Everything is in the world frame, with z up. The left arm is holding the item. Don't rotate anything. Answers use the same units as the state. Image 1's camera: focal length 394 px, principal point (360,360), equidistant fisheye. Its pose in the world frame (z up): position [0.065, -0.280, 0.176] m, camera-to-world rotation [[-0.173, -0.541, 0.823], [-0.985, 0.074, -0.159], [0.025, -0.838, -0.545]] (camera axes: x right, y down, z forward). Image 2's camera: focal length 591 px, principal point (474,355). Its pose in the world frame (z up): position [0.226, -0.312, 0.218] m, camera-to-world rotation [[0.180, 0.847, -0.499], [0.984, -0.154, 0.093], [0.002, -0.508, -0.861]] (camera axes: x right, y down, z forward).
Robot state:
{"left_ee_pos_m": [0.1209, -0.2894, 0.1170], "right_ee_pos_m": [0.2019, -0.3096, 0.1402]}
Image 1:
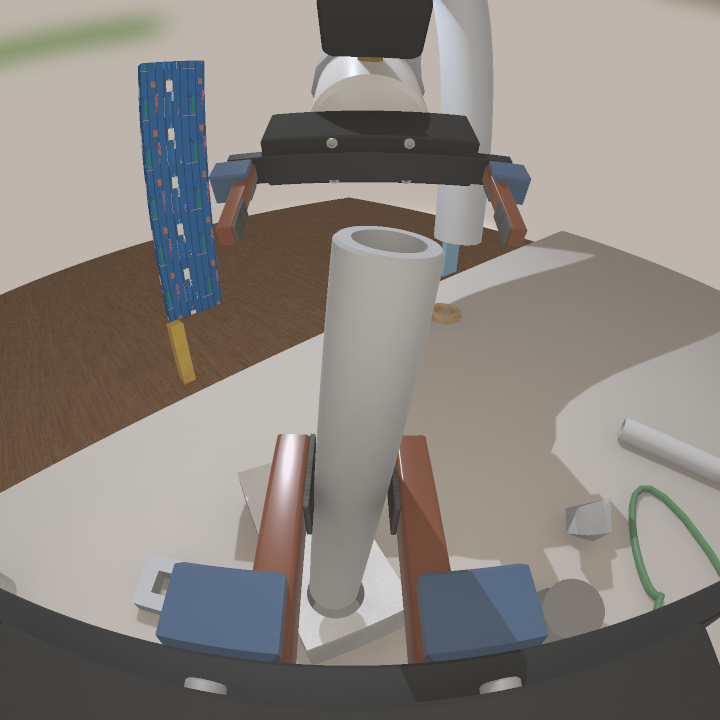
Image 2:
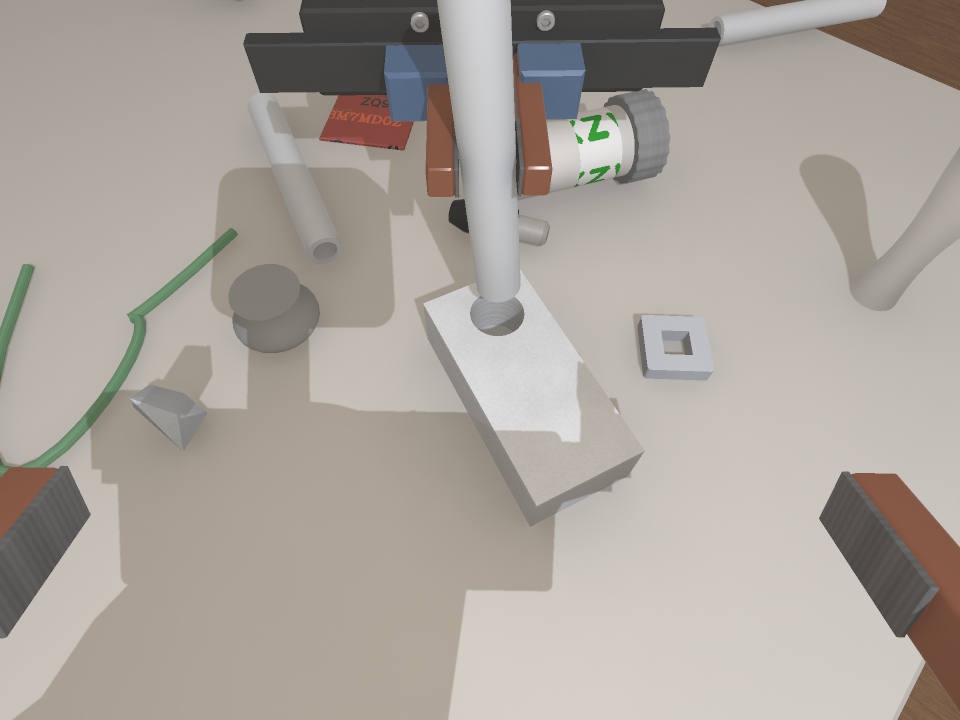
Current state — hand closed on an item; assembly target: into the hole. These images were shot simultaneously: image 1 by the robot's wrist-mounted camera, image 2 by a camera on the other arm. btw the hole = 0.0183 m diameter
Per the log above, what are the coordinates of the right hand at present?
[0.2019, -0.3096, 0.1402]
